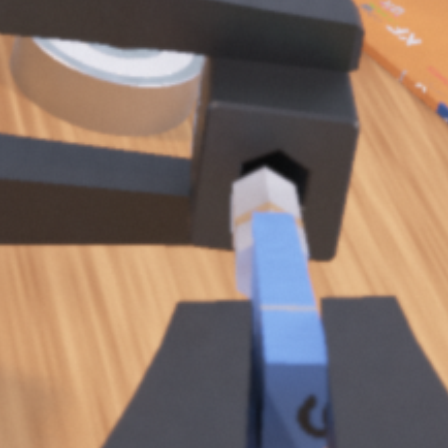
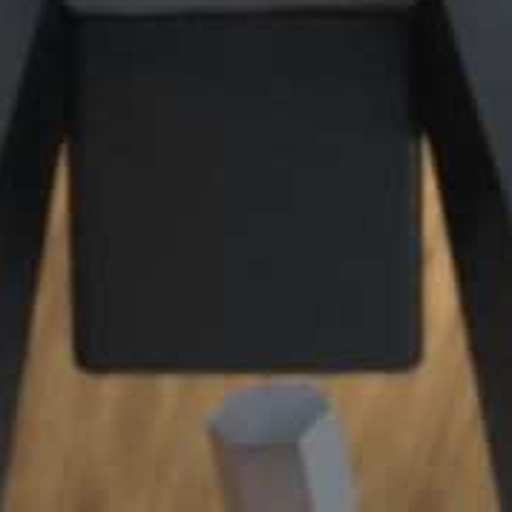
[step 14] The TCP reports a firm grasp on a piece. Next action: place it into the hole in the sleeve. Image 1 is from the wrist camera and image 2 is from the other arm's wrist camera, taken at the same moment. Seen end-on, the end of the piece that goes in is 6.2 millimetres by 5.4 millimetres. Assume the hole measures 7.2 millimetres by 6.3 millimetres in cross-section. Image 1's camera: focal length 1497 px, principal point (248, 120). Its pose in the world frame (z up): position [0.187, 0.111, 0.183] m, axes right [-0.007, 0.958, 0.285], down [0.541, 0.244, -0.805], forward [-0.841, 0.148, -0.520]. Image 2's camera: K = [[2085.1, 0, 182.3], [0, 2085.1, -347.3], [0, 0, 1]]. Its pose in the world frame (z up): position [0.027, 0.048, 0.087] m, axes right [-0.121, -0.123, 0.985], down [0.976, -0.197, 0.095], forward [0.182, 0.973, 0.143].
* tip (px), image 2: (270, 413)
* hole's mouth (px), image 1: (272, 186)
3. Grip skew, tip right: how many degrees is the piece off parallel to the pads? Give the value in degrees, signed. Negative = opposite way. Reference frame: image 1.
-3
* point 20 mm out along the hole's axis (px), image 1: (280, 300)
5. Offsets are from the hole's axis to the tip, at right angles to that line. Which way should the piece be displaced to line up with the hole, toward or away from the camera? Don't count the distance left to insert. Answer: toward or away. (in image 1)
away
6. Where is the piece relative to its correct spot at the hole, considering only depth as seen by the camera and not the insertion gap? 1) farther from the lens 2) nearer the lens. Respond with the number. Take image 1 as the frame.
2
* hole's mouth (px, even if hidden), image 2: (246, 298)
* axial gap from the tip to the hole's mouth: 5.1 mm
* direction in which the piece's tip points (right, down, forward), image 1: [-0.03, -0.25, 0.97]
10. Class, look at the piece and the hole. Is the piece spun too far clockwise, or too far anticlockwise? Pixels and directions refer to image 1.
anticlockwise
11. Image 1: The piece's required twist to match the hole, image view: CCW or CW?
CW
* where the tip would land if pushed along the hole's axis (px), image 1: (261, 174)
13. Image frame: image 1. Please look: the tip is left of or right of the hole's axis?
left
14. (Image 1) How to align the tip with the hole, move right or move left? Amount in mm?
1.0 mm right
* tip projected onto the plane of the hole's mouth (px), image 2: (268, 311)
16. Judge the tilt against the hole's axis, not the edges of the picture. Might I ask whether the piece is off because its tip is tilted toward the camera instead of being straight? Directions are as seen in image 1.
No
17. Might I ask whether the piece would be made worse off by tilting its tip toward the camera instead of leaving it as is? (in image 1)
No
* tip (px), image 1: (262, 200)
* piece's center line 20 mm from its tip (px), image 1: (273, 279)
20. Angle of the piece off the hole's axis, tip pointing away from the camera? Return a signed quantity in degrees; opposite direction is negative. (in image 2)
1
